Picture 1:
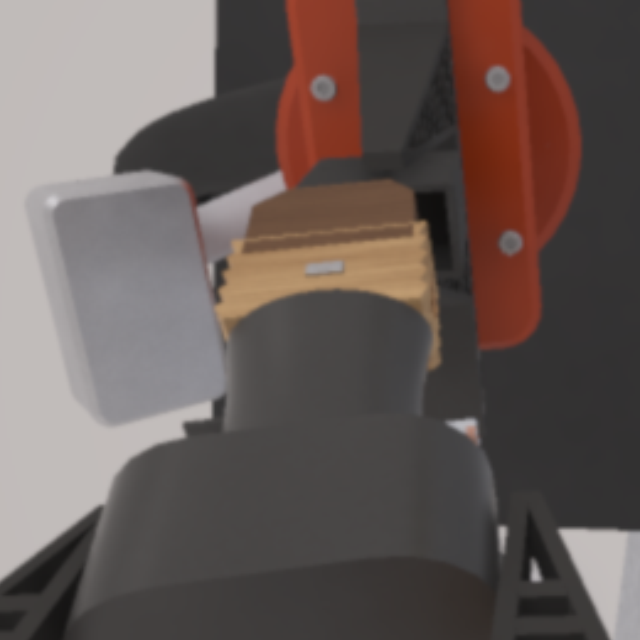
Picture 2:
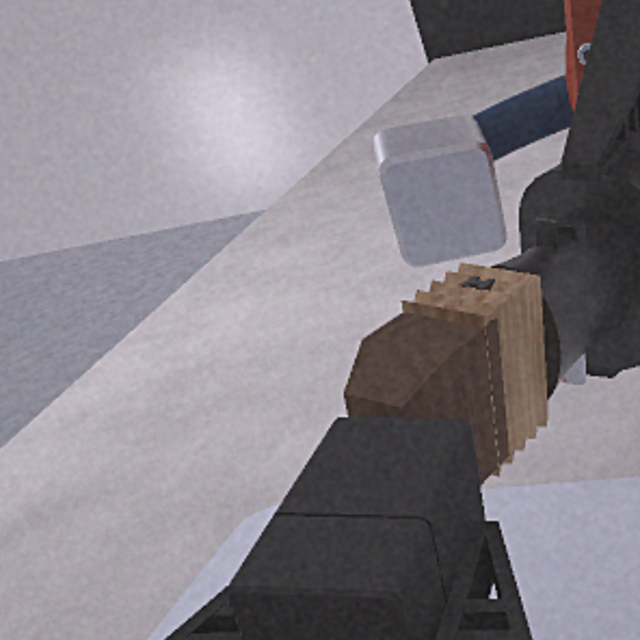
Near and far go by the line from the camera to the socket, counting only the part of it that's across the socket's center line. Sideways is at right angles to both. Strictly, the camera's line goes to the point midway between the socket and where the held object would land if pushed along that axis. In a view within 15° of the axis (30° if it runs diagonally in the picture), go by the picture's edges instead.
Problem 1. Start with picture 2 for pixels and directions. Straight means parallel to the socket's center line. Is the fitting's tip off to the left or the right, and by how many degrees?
The left, 17°
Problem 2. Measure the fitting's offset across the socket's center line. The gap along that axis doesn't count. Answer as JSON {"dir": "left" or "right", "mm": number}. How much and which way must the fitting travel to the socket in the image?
{"dir": "right", "mm": 6}
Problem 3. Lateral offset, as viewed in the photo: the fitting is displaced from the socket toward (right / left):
Left
